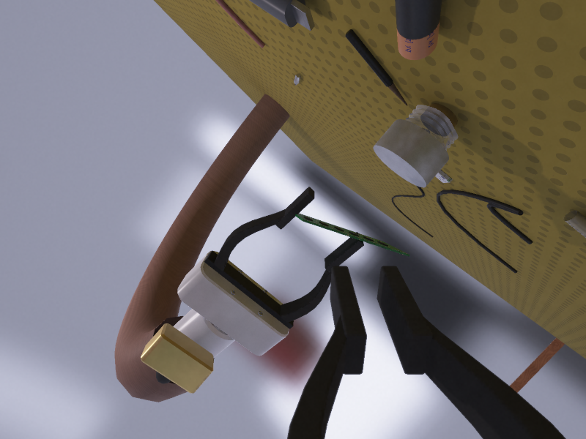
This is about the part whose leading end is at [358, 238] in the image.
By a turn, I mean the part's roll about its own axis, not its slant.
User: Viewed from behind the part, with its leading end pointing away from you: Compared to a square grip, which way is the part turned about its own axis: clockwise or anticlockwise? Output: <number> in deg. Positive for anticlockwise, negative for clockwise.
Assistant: -23.1
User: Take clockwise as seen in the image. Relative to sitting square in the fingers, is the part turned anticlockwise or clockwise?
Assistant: Anticlockwise
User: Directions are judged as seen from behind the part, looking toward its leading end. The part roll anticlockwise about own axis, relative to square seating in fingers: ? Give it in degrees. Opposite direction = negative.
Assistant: -23.1
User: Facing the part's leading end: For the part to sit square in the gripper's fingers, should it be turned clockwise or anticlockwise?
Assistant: Clockwise
